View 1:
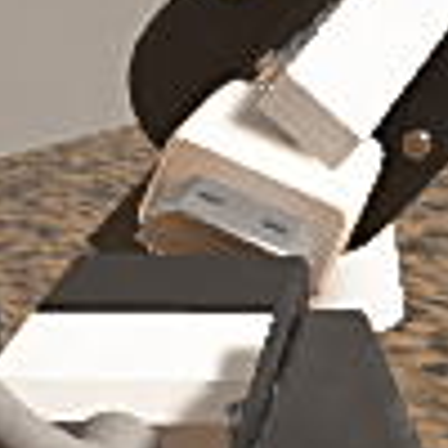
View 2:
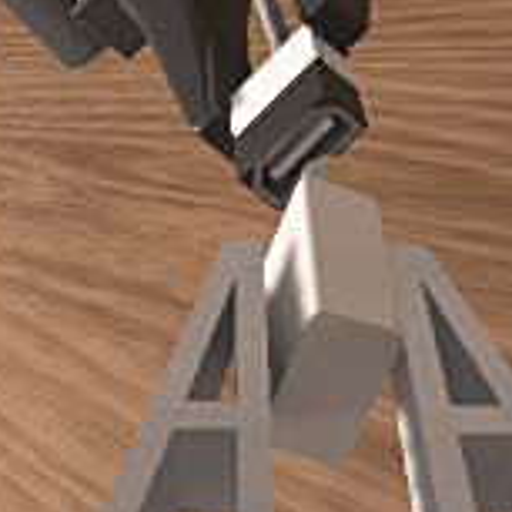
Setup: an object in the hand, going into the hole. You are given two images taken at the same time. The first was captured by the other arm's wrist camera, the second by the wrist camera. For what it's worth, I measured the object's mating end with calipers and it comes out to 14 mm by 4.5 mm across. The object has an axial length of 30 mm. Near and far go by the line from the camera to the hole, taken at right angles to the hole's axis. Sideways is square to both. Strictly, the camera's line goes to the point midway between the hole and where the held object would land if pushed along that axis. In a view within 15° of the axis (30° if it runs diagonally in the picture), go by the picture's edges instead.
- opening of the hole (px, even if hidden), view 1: x=193, y=304
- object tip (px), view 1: x=220, y=252
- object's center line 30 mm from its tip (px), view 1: x=290, y=152
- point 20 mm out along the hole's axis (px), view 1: x=238, y=218
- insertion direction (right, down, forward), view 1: [-0.01, 0.16, -0.99]
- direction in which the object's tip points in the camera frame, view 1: [-0.07, 0.15, -0.99]
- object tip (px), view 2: x=309, y=200
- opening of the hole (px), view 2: x=301, y=152
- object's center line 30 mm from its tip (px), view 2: x=328, y=387
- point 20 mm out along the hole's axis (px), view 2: x=317, y=243
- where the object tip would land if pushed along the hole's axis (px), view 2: x=301, y=152
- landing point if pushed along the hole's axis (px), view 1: x=194, y=303
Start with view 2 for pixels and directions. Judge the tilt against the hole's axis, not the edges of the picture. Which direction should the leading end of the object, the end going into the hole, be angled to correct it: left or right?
left
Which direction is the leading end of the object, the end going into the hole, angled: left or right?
right
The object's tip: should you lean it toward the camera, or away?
away
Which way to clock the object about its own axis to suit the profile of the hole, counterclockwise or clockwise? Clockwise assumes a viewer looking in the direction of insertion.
clockwise
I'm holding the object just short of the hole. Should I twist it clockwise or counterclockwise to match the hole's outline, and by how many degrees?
Clockwise, 23.2 degrees.
